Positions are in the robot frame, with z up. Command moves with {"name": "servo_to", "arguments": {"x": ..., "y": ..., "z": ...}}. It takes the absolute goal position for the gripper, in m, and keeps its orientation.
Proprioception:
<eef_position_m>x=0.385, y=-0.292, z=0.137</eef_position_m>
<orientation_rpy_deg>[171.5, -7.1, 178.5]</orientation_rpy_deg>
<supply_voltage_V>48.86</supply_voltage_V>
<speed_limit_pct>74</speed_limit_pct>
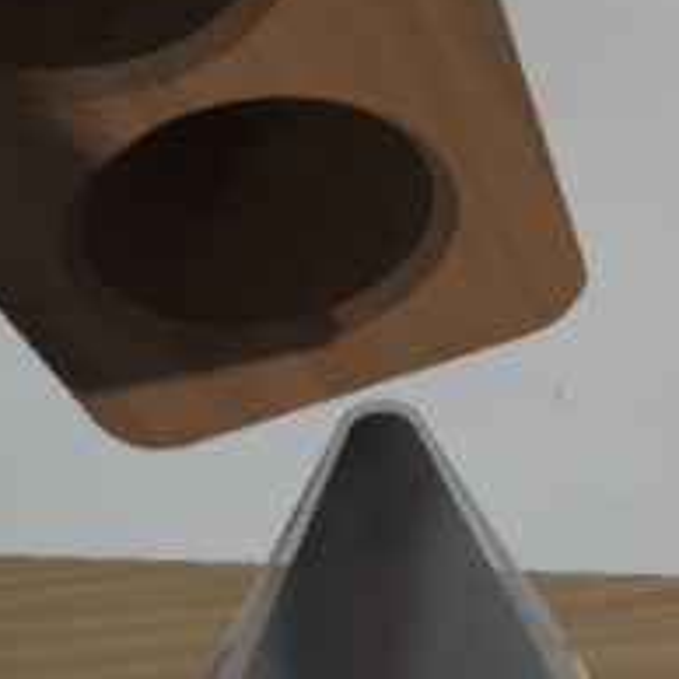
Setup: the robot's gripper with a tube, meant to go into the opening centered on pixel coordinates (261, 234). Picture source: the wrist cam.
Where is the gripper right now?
x=0.385, y=-0.292, z=0.137
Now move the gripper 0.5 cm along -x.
{"name": "servo_to", "arguments": {"x": 0.380, "y": -0.292, "z": 0.137}}
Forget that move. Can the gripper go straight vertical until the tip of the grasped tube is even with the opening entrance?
{"name": "servo_to", "arguments": {"x": 0.385, "y": -0.292, "z": 0.128}}
